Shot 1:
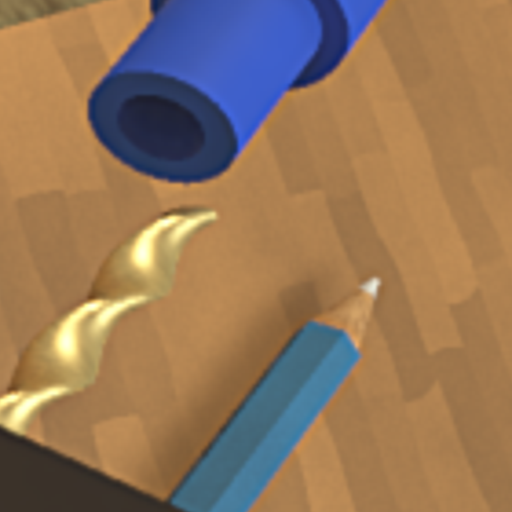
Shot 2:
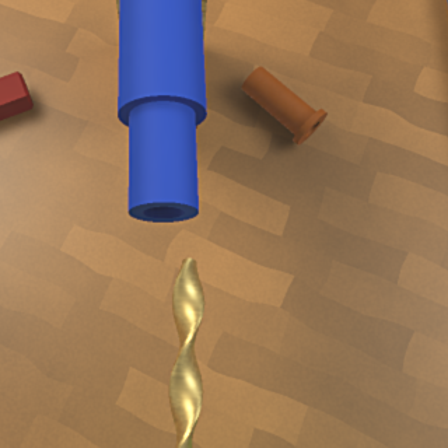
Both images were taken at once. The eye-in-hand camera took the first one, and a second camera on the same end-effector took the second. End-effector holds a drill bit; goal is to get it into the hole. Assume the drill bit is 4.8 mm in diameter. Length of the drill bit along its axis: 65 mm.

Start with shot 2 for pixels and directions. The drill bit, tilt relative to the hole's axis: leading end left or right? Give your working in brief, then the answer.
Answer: Leading end at (189, 261)
20 mm back along its center line: (185, 409)
If it were straight, that would be at (194, 410)
The difference has a component of 8.8 px left
At about 7.42 px/mm, that's 8.8 / 7.42 = 1.2 mm
Its tail end leans asin(1.2 / 20) = 3° that way, so its leading end points right
So: right

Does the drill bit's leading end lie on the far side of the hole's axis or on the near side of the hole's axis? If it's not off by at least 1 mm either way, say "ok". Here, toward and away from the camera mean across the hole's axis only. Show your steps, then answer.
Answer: Shot 2: leading end at (189, 261), hole at (163, 212)
Shot 1: leading end at (187, 218), hole at (160, 127)
Let g be the gap along the axis, d the offset away from shot 2's camera, and s the offset to the right in shot 2
s ≈ 3.8 mm
In shot 2 it looks 7.2 mm out along the axis: 0.96 g + 0.29 d - 0.01 s = 7.2
In shot 1 it looks 5.4 mm across the axis (right is positive): -0.54 d + 0.84 s = 5.4
Solving: g = 8.8 mm, d = -4.1 mm
So: near side
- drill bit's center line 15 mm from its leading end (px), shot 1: (95, 323)
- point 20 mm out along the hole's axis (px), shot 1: (48, 269)
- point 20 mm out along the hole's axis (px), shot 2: (165, 344)
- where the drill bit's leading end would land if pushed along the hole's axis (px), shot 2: (187, 205)
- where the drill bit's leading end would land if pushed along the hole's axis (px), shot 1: (233, 156)
